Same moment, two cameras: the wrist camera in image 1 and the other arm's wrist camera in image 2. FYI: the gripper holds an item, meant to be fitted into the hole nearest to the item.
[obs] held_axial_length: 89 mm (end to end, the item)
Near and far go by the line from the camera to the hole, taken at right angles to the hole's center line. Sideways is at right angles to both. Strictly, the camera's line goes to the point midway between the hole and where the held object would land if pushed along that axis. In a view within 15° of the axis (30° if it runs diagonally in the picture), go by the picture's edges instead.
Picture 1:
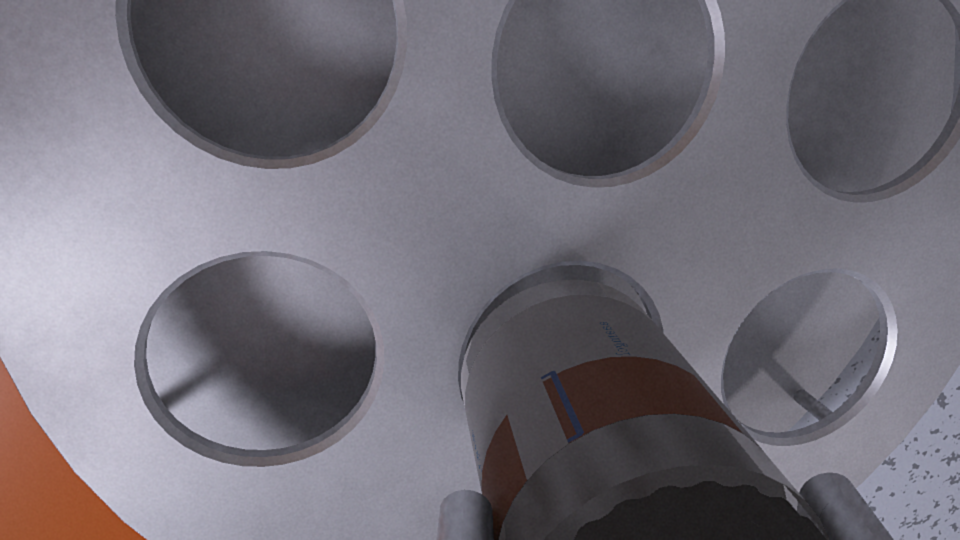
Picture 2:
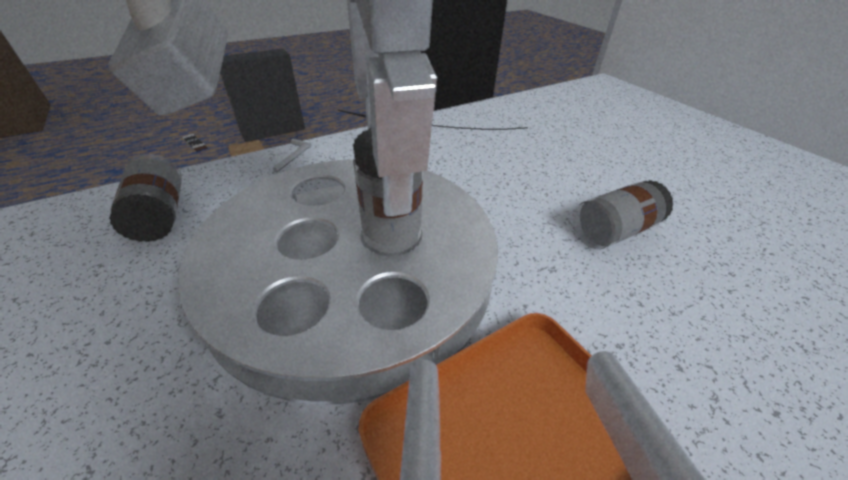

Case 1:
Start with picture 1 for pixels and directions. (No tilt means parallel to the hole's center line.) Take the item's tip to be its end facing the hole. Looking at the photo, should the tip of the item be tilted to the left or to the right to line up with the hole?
To the left.
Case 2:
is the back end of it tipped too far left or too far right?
left
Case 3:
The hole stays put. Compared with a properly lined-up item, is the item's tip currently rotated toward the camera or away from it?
The tip is rotated 3° away from the camera.
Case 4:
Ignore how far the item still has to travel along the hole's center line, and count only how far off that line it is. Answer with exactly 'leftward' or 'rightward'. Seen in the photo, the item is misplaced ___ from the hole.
leftward
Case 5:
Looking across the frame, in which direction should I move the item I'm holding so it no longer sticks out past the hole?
To the right.
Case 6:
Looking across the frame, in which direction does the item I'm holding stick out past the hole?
To the left.
